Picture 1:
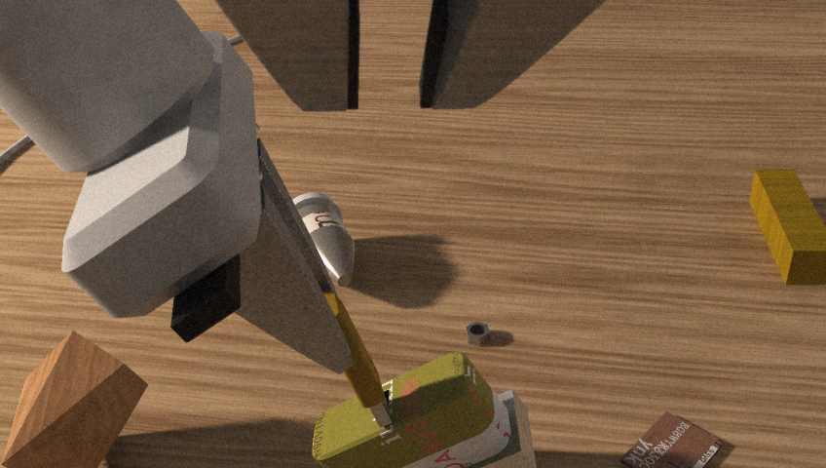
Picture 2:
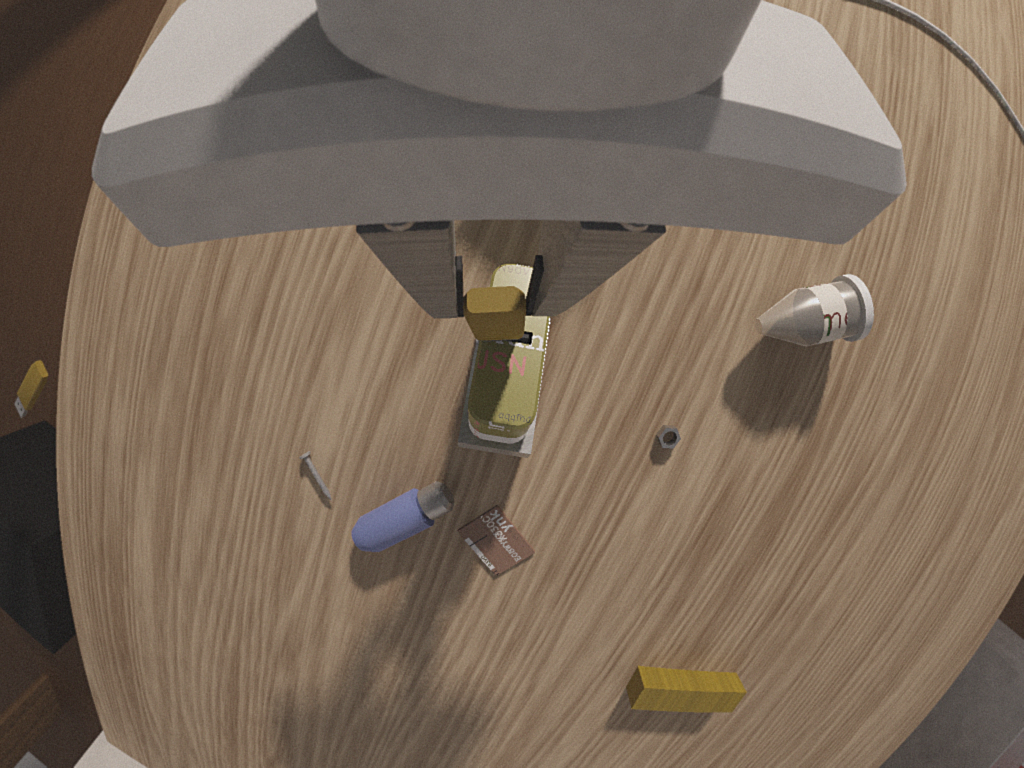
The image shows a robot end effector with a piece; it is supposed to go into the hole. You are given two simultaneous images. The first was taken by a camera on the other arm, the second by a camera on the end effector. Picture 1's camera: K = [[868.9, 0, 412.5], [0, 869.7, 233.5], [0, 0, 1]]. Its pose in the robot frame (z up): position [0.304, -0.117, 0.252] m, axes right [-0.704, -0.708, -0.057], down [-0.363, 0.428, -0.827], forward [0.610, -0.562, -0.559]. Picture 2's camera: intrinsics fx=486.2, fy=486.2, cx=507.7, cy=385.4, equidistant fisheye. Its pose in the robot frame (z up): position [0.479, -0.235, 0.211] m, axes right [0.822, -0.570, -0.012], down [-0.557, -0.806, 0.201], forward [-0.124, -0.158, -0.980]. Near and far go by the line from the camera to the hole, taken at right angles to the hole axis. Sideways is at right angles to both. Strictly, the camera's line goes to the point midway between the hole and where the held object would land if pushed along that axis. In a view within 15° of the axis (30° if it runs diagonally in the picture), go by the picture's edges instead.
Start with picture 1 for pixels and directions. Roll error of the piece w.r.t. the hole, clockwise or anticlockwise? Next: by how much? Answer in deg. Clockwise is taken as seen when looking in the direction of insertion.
Anticlockwise, 12 degrees
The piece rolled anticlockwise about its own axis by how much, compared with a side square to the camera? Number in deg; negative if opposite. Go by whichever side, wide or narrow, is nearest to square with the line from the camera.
-9
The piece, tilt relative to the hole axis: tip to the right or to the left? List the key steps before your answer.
Tip at (382, 413)
20 mm back along its center line: (361, 372)
If it were straight, that would be at (349, 375)
The difference has a component of 11.0 px to the right
At about 3.17 px/mm, that's 11.0 / 3.17 = 3.5 mm
Its rear end leans asin(3.5 / 20) = 10° that way, so its tip points to the left
Answer: Left
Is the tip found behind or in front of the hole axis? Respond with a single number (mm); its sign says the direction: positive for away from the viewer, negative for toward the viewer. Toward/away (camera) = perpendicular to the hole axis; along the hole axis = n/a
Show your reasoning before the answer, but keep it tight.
Picture 1: tip at (382, 413), hole at (382, 404)
Picture 2: tip at (500, 334), hole at (514, 335)
Let g be the gap along the axis, d the offset away from picture 1's camera, and s the offset to the right in picture 1
s ≈ -1.7 mm
In picture 1 it looks -2.0 mm out along the axis: 0.81 g + 0.59 d = -2.0
In picture 2 it looks -5.1 mm across the axis (right is positive): 0.85 d + 0.53 s = -5.1
Solving: g = 1.1 mm, d = -4.9 mm
Answer: -4.9
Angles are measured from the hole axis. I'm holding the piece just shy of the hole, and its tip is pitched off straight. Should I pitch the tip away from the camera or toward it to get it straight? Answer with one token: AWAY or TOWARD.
TOWARD
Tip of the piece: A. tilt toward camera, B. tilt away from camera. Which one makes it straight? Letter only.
A
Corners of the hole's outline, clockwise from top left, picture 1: (377, 394), (389, 389), (388, 415), (376, 421)
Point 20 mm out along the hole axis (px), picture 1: (349, 367)
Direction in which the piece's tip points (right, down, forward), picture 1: [0.32, 0.76, 0.57]
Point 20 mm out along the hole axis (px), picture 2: (520, 311)
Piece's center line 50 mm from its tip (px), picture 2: (493, 299)
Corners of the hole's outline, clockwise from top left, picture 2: (498, 326), (533, 332), (531, 345), (496, 339)
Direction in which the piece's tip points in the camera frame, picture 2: [0.02, 0.07, 1.00]
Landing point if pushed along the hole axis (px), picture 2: (499, 335)
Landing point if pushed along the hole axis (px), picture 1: (384, 415)
